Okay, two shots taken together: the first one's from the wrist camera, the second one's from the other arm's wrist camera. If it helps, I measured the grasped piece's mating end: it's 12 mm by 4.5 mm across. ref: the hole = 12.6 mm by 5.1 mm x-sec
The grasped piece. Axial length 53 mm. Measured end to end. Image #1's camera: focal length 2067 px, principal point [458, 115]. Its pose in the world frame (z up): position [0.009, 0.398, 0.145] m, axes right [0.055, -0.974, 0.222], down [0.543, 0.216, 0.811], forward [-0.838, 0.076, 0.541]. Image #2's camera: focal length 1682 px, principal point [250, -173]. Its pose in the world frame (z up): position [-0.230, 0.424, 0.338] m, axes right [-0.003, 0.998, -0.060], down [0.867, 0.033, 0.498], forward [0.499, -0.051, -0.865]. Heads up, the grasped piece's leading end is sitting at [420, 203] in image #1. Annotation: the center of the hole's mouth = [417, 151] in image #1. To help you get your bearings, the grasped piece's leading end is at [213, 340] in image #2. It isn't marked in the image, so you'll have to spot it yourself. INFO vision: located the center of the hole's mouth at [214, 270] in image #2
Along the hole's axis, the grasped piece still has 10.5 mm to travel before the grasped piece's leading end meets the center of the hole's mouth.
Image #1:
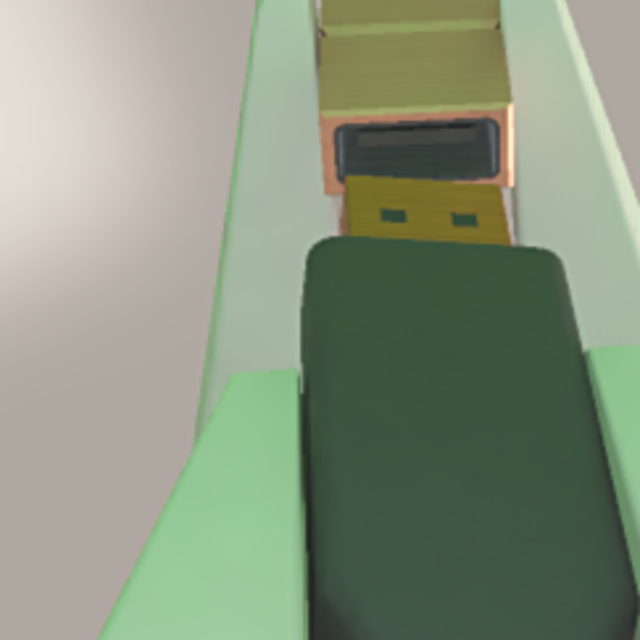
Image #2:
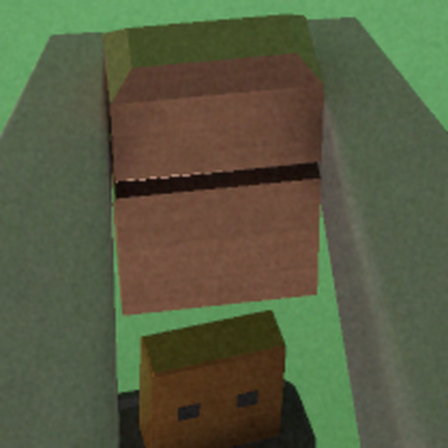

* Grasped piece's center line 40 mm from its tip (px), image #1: [464, 557]
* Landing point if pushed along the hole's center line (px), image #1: [416, 131]
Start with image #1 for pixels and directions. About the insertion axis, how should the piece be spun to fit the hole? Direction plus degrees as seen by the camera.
CCW 9°
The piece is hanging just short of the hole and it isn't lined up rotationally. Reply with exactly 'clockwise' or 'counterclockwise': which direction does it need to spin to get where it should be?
counterclockwise
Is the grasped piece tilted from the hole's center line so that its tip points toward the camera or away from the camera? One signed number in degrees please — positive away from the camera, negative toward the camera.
+1
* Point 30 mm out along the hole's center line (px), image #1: [430, 380]
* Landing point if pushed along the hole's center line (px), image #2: [211, 253]
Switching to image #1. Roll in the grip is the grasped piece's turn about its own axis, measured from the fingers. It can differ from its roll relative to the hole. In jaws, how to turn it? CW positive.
-9°
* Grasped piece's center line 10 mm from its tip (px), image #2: [210, 416]
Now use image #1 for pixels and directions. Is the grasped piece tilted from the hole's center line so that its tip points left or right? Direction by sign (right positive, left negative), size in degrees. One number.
-2
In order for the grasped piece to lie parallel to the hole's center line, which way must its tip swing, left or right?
Right
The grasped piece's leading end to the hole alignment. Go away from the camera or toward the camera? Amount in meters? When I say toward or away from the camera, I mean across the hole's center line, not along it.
Away, 0.002 m
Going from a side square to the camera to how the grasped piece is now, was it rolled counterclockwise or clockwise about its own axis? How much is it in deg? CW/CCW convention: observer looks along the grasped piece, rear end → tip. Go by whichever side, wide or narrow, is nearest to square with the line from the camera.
Clockwise, 13°
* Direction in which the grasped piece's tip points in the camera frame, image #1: [-0.08, -0.49, 0.87]
